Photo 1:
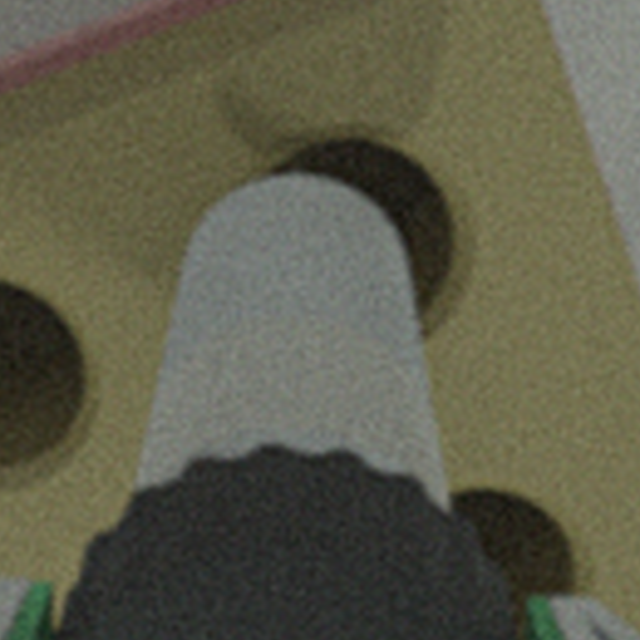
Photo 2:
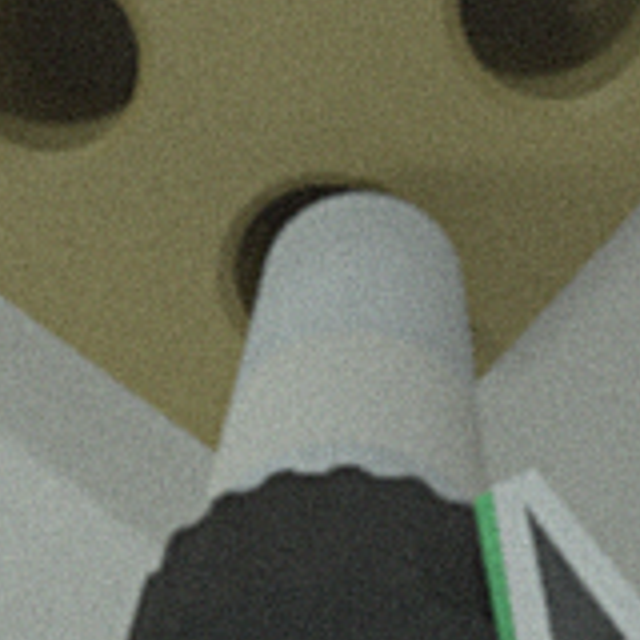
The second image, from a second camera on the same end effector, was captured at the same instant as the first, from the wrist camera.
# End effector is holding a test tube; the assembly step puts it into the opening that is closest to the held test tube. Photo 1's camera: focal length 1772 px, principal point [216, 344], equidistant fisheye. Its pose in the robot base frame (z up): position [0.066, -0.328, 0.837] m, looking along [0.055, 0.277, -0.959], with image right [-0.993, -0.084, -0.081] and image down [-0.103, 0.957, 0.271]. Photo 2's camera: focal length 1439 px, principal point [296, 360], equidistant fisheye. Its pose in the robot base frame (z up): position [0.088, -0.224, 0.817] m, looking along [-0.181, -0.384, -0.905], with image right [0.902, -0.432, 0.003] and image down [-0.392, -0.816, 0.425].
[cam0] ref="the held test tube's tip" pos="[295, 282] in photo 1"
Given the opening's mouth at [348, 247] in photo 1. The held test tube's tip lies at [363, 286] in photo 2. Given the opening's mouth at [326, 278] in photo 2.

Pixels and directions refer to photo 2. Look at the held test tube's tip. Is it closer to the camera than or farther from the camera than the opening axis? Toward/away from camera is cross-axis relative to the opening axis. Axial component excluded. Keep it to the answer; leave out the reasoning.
Closer
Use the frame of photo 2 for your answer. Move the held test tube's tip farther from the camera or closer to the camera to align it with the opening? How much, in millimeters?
3.4 mm farther
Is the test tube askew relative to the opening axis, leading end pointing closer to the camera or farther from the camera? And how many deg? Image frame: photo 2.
0 deg
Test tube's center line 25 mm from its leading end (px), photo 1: [293, 369]
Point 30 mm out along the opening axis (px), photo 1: [354, 341]
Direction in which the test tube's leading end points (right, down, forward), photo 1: [0.05, -0.34, 0.94]
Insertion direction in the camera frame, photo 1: [0.05, -0.34, 0.94]
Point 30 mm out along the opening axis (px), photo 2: [315, 372]
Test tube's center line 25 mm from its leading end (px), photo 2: [358, 369]
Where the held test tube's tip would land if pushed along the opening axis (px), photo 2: [364, 255]
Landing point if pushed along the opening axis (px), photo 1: [296, 249]
